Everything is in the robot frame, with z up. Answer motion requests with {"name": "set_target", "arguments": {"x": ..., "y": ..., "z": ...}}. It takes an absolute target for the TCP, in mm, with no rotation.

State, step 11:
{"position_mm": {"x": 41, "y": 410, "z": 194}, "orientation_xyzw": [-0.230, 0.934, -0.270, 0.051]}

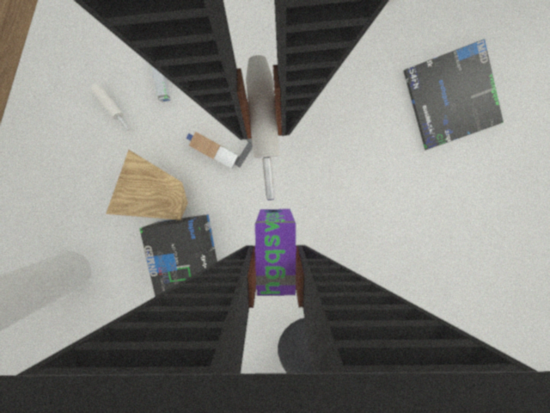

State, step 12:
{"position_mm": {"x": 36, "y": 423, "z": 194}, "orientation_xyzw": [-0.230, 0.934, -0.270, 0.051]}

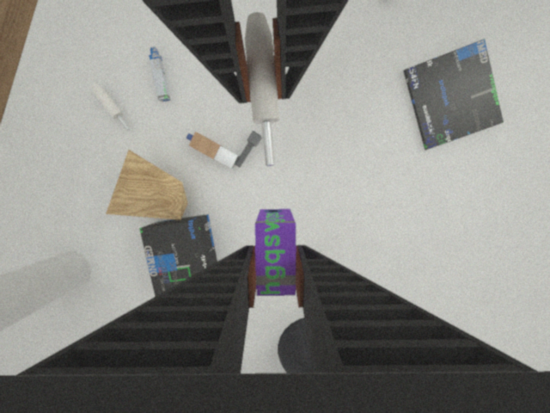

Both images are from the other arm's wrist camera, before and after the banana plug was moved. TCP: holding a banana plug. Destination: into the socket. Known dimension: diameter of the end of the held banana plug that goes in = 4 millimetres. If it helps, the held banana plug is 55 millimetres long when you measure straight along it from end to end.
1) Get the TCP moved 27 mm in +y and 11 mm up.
{"name": "set_target", "arguments": {"x": 36, "y": 450, "z": 205}}
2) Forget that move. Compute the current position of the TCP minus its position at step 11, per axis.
{"x": -5, "y": 13, "z": 0}
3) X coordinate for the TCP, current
36
